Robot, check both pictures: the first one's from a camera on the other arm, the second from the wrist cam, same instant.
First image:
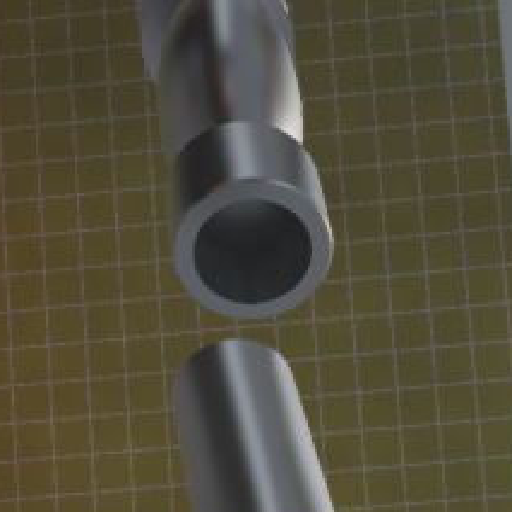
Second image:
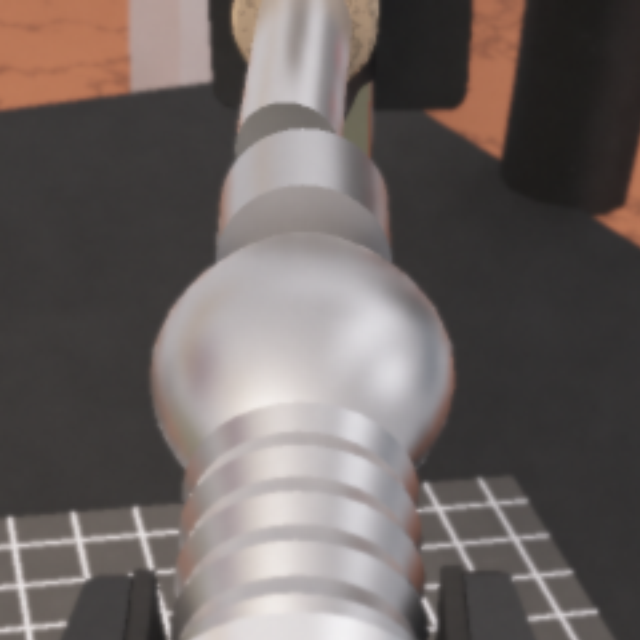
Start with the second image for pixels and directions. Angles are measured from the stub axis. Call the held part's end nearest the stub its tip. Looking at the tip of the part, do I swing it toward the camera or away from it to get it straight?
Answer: Toward

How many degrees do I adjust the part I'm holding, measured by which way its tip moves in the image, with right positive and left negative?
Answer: 3°

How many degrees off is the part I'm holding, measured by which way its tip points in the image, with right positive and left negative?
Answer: -3°

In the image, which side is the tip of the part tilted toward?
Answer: Left

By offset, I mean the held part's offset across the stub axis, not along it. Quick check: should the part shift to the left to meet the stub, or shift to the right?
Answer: It should shift to the left.

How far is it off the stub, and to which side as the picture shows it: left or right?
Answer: 2.4 mm to the right

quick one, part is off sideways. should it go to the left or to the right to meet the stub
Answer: to the left

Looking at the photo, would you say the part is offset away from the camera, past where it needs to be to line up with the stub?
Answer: No

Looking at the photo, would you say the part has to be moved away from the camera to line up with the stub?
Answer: Yes
